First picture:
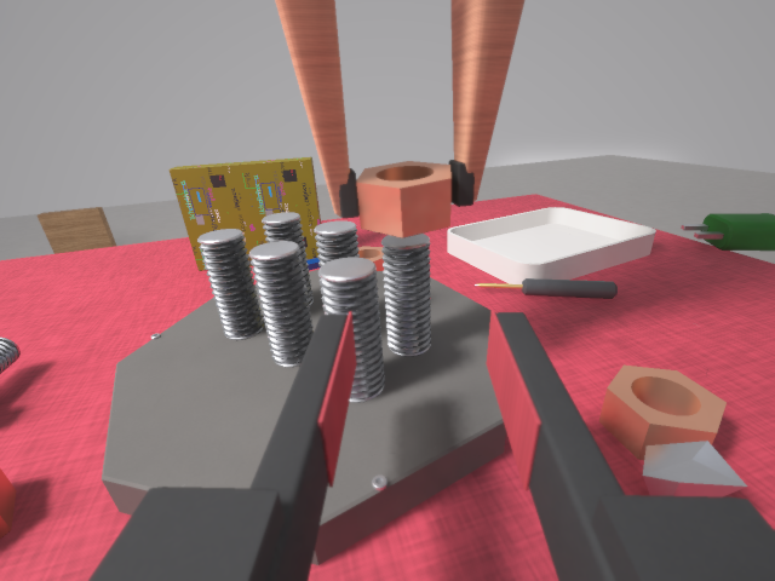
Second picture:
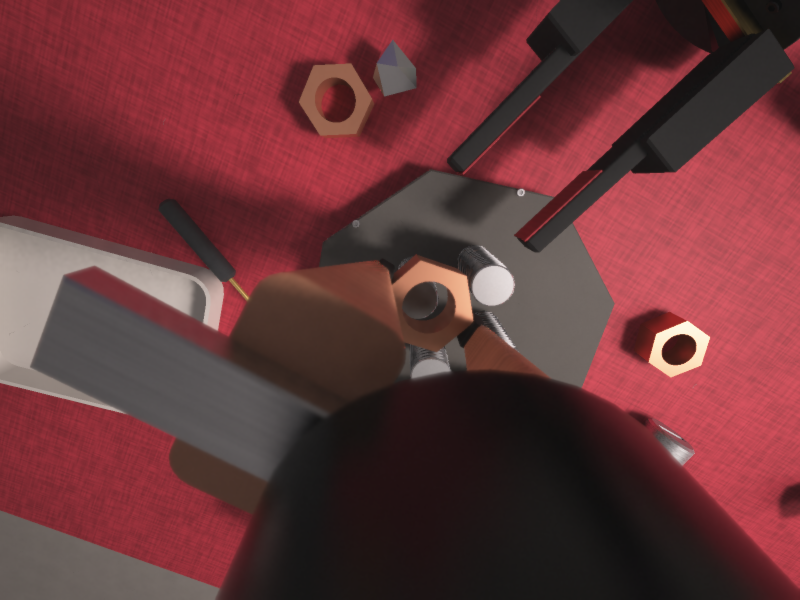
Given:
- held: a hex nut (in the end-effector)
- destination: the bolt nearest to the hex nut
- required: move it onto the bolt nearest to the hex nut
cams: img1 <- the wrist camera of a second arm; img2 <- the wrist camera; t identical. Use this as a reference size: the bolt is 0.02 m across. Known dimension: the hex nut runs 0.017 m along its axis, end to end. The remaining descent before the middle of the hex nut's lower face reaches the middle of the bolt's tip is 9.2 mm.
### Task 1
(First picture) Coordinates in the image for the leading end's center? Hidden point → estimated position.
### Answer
[407, 218]
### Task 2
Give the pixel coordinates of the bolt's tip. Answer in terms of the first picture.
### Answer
[405, 238]
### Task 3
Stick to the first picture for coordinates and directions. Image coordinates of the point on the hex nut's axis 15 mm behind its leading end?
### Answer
[405, 178]
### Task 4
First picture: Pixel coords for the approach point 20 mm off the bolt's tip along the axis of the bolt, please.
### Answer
[403, 187]
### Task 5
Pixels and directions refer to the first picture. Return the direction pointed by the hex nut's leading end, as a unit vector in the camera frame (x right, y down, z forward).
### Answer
[0.07, 0.85, 0.52]
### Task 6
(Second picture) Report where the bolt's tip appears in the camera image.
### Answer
[416, 299]
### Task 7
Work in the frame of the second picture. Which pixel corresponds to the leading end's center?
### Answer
[423, 297]
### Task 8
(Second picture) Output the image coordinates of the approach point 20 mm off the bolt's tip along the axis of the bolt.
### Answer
[418, 314]
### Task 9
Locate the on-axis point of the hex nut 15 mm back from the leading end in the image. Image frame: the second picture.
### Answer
[428, 306]
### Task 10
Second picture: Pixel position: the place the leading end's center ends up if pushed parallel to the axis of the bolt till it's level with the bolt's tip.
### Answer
[422, 291]
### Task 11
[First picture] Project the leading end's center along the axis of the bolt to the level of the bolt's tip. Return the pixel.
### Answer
[407, 242]
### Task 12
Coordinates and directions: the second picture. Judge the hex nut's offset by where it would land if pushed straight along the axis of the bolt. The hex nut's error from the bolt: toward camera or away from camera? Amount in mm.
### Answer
Toward camera, 3.5 mm.
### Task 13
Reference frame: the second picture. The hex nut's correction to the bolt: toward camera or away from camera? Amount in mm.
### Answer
Away from camera, 3.5 mm.
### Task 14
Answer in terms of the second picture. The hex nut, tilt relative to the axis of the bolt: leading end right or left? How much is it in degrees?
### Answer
Left, 5°
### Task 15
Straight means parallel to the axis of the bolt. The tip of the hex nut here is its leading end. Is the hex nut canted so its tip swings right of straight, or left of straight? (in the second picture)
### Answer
Left
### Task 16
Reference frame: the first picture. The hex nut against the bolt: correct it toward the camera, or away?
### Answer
away
